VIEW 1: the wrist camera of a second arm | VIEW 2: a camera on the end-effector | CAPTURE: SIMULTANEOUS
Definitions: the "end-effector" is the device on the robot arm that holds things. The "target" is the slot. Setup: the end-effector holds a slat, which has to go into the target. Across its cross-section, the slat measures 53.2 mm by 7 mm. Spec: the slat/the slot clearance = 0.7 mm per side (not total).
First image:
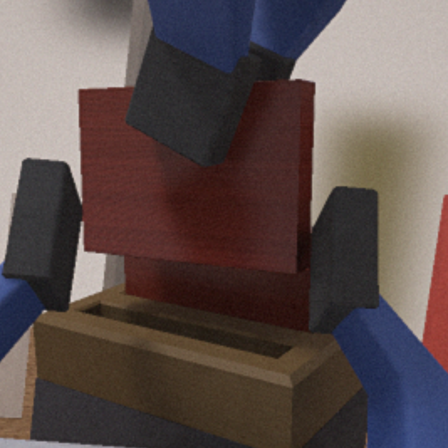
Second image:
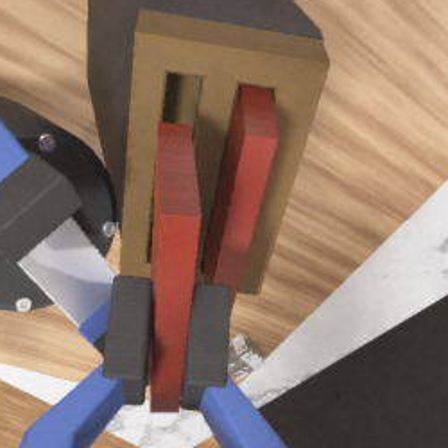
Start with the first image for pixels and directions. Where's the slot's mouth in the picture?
x=178, y=325
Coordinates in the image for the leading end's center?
x=188, y=259
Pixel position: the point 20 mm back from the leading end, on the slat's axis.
x=188, y=166
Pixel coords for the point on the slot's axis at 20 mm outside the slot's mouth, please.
x=176, y=239
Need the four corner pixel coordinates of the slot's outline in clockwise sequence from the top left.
x=77, y=310, x=100, y=300, x=294, y=343, x=276, y=357
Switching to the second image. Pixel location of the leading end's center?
x=166, y=230
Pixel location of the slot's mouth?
x=171, y=184
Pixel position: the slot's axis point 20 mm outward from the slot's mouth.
x=167, y=228
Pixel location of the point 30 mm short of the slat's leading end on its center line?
x=170, y=309
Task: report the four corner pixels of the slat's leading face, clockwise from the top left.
x=157, y=122, x=190, y=124, x=173, y=312, x=148, y=311
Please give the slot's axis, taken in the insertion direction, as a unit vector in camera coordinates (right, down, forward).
[0.03, -0.74, 0.67]
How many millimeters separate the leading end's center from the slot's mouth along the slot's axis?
15.9 mm
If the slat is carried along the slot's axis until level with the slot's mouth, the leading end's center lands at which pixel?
x=169, y=195
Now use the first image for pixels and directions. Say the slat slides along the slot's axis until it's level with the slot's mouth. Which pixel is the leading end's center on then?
x=190, y=328
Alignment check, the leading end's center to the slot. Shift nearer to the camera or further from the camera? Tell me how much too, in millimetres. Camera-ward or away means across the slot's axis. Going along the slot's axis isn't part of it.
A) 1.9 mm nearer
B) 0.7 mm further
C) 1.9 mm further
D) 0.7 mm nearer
C
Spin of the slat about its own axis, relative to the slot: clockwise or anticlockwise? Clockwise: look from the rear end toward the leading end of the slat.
anticlockwise
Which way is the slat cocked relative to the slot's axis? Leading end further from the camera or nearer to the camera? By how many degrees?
nearer, 5°
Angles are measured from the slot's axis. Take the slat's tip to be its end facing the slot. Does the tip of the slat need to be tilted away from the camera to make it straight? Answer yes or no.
yes
